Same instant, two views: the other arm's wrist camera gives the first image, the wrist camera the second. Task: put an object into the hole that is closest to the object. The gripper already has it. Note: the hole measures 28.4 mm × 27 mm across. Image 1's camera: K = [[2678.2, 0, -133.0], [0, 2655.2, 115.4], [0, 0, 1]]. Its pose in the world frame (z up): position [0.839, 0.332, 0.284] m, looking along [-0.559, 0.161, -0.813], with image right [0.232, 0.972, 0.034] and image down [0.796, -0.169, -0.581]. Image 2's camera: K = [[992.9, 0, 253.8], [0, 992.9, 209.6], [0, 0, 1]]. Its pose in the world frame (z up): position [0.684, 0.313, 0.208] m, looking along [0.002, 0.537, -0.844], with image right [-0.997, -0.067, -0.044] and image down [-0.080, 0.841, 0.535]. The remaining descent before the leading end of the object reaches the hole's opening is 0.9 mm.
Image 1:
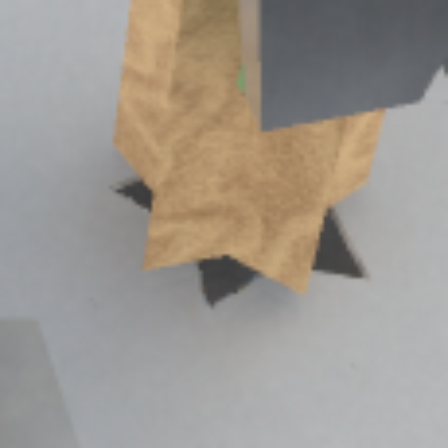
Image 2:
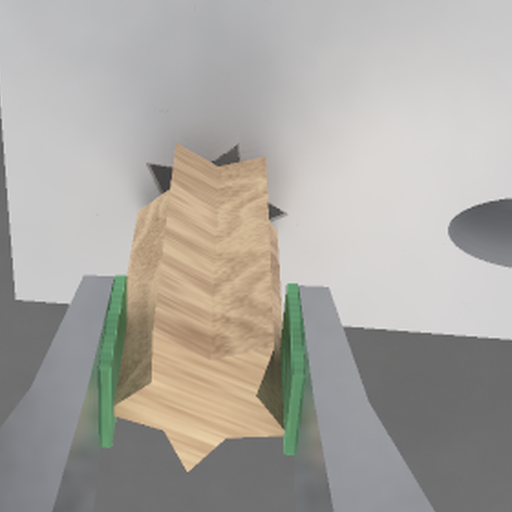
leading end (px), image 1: (235, 195)
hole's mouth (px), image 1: (252, 199)
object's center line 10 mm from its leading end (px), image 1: (245, 139)
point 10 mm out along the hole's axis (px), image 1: (266, 147)
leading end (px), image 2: (211, 202)
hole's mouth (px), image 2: (209, 208)
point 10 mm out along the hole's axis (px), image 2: (205, 236)
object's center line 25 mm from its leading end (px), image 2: (207, 276)
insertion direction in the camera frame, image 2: [0.04, -0.54, 0.84]
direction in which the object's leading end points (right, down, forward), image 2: [-0.01, -0.52, 0.85]
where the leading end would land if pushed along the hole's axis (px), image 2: (212, 200)
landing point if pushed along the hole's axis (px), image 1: (234, 199)

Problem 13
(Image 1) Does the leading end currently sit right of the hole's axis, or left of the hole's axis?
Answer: left

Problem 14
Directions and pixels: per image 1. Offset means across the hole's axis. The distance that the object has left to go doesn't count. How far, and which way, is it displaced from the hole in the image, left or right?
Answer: 1.9 mm left

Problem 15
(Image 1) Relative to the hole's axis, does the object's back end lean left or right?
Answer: left

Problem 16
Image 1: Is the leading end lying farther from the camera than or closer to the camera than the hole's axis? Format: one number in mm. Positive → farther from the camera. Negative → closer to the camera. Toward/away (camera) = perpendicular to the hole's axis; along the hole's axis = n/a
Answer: -0.7

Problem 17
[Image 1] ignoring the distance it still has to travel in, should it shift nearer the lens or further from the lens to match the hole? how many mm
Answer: further from the lens, 0.7 mm

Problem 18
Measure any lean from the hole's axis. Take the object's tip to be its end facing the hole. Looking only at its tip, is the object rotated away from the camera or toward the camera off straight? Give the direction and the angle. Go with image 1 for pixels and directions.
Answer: Toward the camera, 2.2°

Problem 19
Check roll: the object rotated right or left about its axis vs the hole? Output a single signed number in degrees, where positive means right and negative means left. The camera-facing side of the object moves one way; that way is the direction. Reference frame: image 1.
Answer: -24.2

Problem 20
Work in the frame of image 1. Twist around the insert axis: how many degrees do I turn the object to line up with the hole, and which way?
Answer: 24.2°, counterclockwise

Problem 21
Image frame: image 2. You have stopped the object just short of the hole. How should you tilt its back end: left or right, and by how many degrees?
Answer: Left, 3.0°

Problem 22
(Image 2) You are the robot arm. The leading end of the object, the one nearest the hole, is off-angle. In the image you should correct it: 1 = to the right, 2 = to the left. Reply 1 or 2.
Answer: 1

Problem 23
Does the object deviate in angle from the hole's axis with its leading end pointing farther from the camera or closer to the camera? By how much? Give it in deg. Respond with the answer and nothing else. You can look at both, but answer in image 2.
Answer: 1.3° farther

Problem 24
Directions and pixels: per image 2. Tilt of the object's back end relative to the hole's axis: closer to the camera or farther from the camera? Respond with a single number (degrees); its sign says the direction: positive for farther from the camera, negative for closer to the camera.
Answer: -1.3
